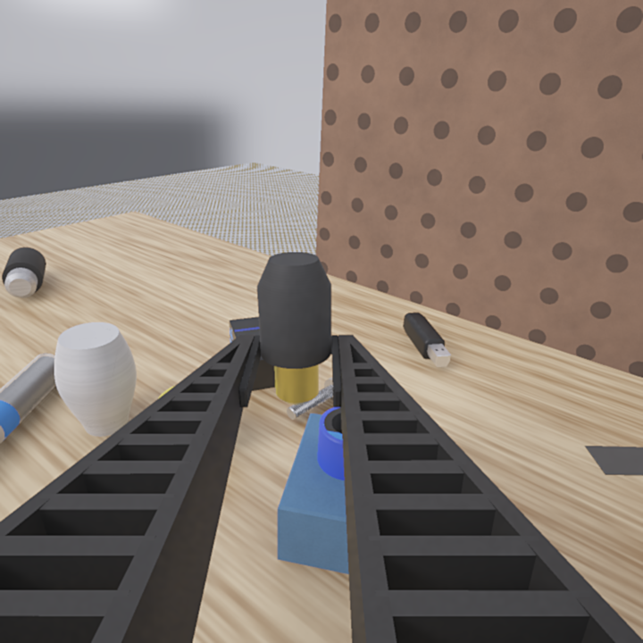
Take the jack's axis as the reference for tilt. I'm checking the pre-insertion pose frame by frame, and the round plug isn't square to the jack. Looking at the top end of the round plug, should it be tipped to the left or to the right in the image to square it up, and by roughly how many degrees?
To the right, about 3.1°
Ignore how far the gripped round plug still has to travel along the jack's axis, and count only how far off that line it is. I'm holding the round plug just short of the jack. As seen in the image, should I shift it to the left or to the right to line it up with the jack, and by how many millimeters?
To the right, 16.1 mm
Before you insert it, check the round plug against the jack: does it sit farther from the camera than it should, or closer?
Closer
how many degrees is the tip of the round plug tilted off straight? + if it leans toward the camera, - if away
+3.8°
